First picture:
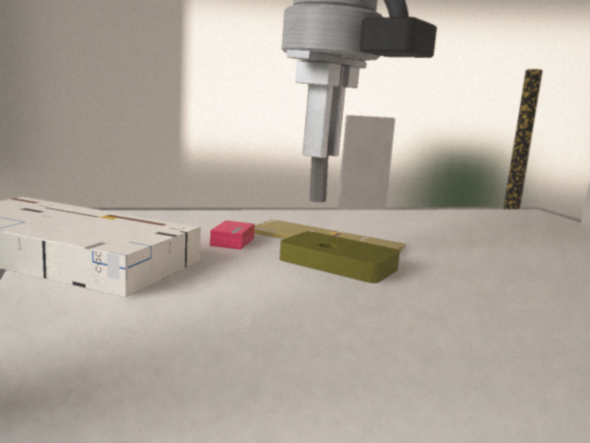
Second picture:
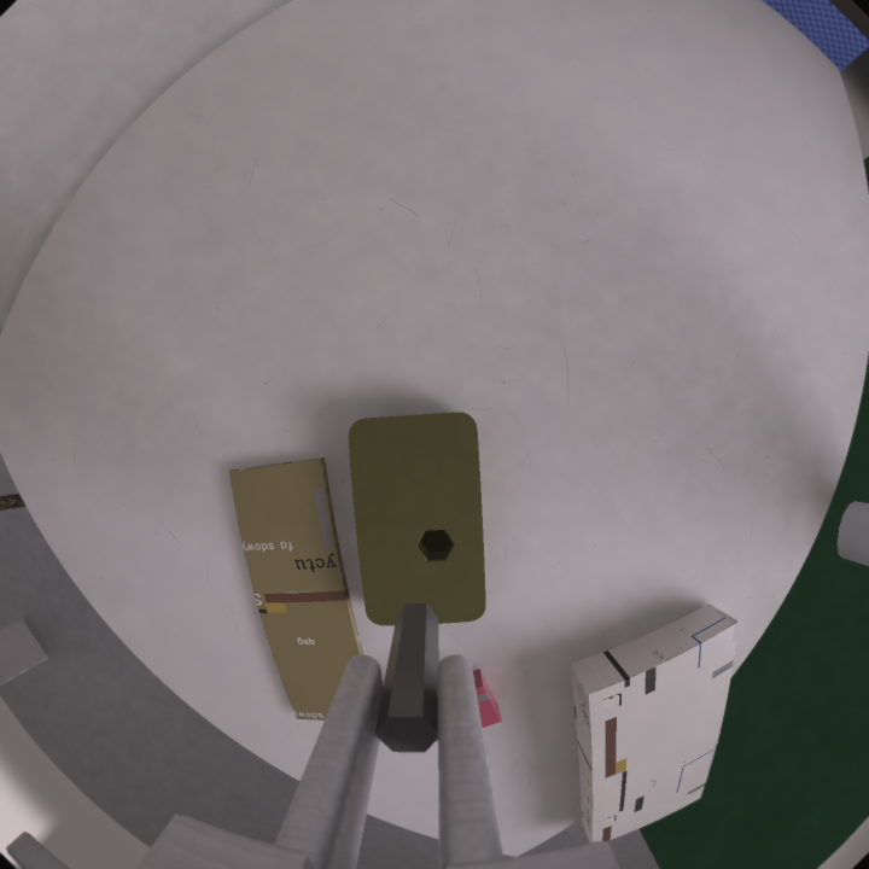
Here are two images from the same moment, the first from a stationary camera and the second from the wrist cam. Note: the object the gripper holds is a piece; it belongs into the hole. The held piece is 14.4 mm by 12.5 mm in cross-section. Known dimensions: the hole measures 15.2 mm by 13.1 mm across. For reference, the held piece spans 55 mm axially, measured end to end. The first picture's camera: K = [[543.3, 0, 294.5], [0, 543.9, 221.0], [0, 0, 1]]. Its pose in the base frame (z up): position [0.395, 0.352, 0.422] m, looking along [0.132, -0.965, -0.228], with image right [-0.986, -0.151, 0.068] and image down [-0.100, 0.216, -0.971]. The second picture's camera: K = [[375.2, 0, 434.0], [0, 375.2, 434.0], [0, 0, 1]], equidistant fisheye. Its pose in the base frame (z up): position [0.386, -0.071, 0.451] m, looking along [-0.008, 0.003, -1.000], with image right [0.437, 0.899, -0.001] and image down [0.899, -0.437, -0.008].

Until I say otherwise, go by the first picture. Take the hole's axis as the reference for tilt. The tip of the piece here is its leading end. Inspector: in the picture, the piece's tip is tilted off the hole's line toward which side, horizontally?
Right
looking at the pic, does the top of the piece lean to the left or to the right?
left
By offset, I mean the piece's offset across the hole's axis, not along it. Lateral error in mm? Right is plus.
-11.1 mm
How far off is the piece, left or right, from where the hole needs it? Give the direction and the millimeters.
11.1 mm left
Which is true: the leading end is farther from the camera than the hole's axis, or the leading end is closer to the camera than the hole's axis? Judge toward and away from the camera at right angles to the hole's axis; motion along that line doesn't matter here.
farther
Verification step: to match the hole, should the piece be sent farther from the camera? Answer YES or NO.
NO
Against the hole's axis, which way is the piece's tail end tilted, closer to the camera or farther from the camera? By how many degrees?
farther, 1 degree
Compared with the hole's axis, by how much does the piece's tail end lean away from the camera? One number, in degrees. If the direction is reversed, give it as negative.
1
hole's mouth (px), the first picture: (327, 245)
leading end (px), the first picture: (317, 201)
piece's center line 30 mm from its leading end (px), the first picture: (319, 166)
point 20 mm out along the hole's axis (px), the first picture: (329, 222)
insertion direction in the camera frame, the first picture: [-0.07, 0.97, 0.23]
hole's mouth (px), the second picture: (435, 545)
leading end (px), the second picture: (417, 618)
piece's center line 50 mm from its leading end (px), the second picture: (408, 720)
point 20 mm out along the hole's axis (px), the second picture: (435, 561)
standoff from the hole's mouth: 34.6 mm
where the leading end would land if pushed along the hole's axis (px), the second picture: (420, 582)
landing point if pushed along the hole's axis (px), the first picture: (314, 240)
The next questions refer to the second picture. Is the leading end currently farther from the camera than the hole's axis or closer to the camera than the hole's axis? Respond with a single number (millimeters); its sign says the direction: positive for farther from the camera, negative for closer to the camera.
17.0
